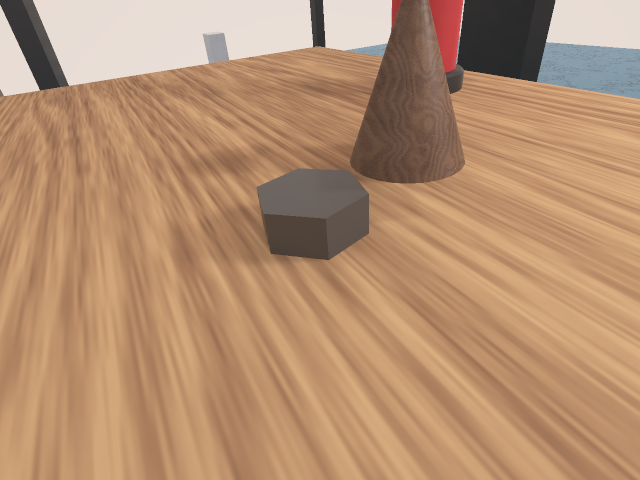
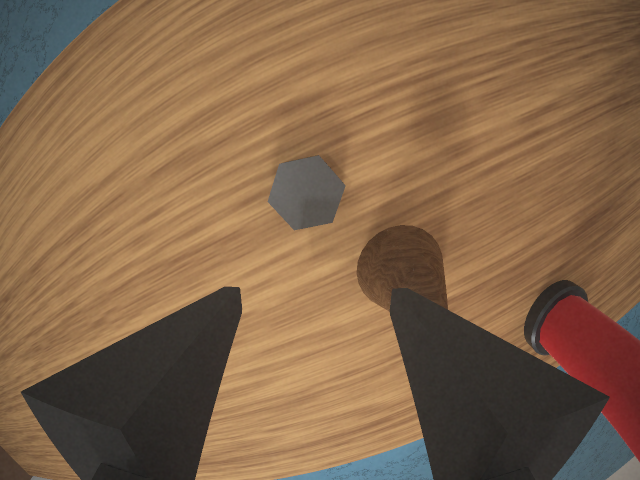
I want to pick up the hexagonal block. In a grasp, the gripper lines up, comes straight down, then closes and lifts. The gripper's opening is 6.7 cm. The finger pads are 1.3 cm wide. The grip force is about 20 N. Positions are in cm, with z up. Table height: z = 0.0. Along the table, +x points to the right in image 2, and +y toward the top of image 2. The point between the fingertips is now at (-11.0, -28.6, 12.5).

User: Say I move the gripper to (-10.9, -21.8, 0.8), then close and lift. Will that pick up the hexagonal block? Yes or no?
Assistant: No

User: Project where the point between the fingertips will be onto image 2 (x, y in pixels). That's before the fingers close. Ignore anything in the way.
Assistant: (317, 145)

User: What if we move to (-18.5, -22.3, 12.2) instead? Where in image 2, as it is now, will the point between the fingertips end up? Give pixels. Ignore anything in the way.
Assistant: (145, 161)

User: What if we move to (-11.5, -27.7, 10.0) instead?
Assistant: (304, 261)
